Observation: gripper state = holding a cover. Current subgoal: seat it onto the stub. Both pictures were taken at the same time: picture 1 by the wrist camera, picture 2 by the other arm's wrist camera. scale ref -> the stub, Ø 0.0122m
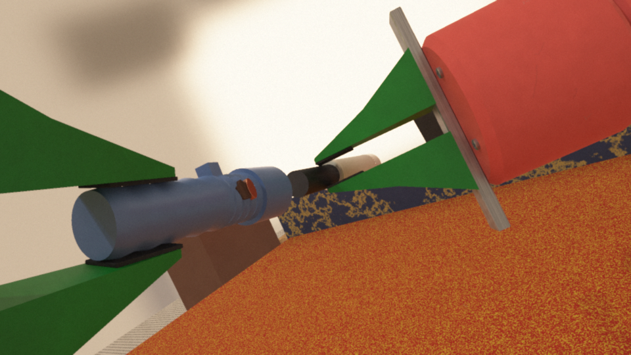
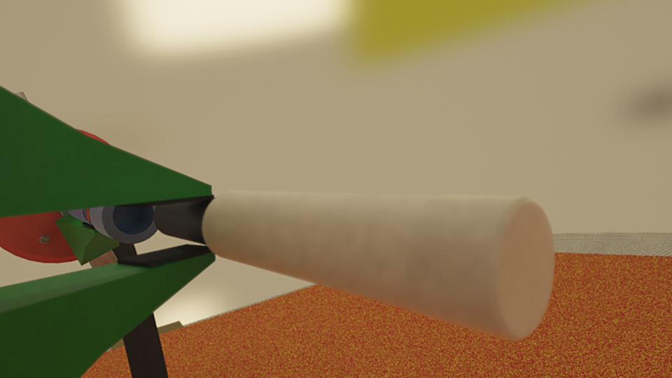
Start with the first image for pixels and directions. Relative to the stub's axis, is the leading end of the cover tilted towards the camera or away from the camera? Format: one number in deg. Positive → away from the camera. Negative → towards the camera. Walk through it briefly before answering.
If it were straight, the cover would be seen about 34° from end-on
It's seen about 34° from end-on
Its rear end leans 34 - 34 = 0°
Answer: 0

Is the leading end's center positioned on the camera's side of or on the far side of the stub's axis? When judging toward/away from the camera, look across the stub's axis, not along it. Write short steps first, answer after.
The first image: leading end at [270, 191], stub at [296, 184]
The second image: leading end at [134, 215], stub at [174, 215]
Let g be the gap along the axis, d the offset away from the first image's camera, and s the offset downward in the first image
s ≈ 0.4 mm
In the first image it looks 10.2 mm out along the axis: 0.5 g + 0.87 d = 10.2
In the second image it looks 12.7 mm out along the axis: 0.37 g - 0.84 d - 0.41 s = 12.7
Solving: g = 26.6 mm, d = -3.6 mm
Answer: camera's side

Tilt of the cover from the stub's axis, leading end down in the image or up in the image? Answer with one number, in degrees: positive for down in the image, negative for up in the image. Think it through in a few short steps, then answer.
Leading end at [270, 191]
50 mm back along its center line: [166, 211]
If it were straight, that would be at [168, 217]
The difference has a component of 6.5 px up in the image
At about 3.76 px/mm, that's 6.5 / 3.76 = 1.7 mm
Its rear end leans asin(1.7 / 50) = 2° that way, so its leading end points down in the image
Answer: 2
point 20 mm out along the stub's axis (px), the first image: [272, 190]
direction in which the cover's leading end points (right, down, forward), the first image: [0.45, -0.07, 0.89]
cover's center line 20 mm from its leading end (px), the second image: [116, 210]
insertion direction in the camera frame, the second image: [0.68, 0.01, -0.74]
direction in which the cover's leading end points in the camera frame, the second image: [0.68, 0.05, -0.73]
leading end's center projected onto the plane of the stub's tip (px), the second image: [163, 220]
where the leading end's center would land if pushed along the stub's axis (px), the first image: [303, 183]

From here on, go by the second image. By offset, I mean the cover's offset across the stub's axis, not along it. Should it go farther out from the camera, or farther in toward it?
Farther out from the camera, 2.9 mm.

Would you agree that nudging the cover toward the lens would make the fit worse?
Yes
